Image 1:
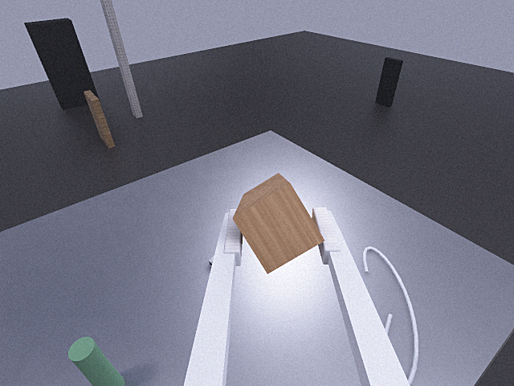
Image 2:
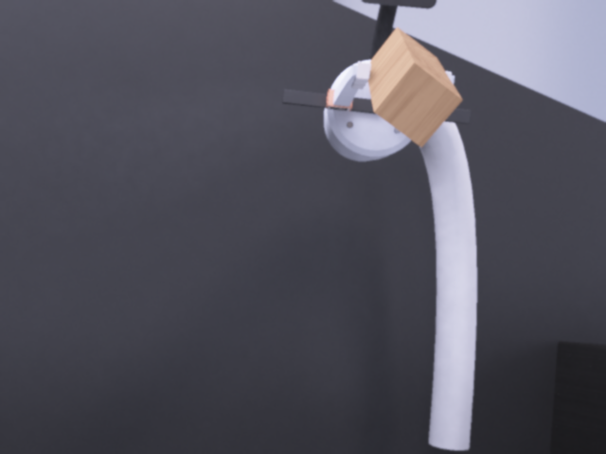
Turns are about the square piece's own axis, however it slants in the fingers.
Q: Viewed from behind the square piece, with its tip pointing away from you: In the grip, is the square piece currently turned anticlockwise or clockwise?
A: Anticlockwise

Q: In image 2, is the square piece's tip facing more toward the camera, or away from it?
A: Toward

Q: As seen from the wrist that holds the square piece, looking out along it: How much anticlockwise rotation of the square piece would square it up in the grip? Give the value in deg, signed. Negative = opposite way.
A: -30.2
